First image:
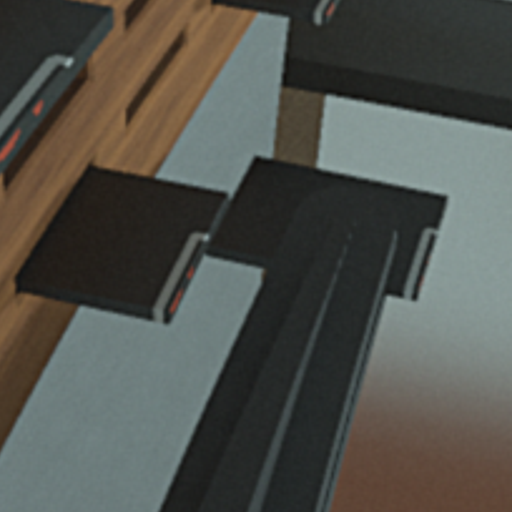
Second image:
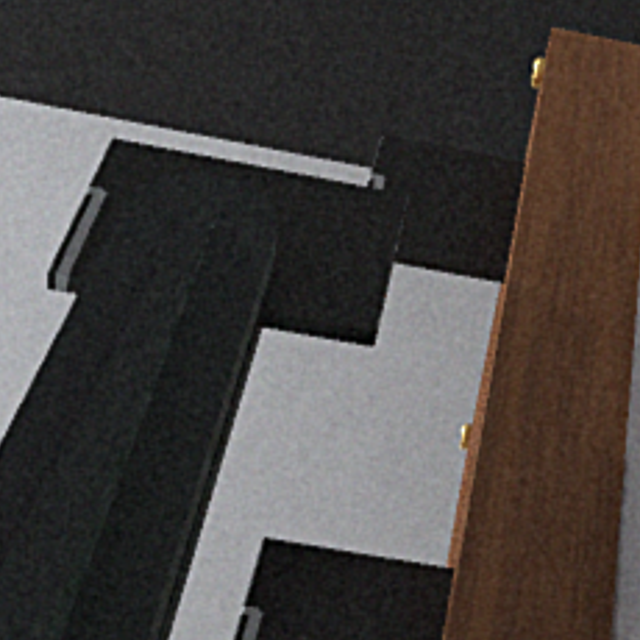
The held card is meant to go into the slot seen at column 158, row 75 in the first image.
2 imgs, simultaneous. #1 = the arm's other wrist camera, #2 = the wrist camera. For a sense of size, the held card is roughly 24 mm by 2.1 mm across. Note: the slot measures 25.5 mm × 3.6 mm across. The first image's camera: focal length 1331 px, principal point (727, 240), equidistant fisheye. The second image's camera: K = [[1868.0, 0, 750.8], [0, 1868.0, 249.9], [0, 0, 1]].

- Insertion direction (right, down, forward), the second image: [0.97, 0.19, 0.14]
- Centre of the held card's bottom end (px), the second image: (392, 267)

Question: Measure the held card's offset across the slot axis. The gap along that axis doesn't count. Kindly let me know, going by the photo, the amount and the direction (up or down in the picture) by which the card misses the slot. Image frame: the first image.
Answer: Down, 16 mm

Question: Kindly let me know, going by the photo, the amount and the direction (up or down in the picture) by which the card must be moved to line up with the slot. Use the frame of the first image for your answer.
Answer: Up, 16 mm
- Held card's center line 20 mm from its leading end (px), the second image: (199, 231)

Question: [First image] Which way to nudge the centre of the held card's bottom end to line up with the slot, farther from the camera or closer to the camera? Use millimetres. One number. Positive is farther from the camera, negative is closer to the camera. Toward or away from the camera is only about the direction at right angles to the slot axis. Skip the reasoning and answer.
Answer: -10

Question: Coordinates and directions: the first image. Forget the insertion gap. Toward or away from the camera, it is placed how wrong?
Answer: Too far away from the camera
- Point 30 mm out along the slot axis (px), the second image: (211, 364)
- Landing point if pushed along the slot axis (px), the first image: (156, 188)
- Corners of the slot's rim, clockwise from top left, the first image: (187, 24), (187, 45), (127, 132), (126, 110)
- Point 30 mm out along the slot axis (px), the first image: (354, 112)
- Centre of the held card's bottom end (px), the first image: (230, 203)
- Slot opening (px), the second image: (481, 412)
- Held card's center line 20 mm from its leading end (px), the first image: (356, 230)

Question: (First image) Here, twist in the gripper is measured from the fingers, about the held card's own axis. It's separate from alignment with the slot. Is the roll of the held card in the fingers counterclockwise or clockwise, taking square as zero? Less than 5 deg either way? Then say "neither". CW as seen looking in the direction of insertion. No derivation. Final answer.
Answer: neither
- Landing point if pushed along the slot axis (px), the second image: (507, 288)

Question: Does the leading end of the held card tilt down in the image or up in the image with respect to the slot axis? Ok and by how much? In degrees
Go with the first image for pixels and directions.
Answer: 1 deg up

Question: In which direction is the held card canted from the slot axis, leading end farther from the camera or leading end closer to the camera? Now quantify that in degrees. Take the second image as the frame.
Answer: 1 deg farther

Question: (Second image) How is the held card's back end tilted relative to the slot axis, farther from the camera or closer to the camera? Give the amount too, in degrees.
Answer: 1 deg closer
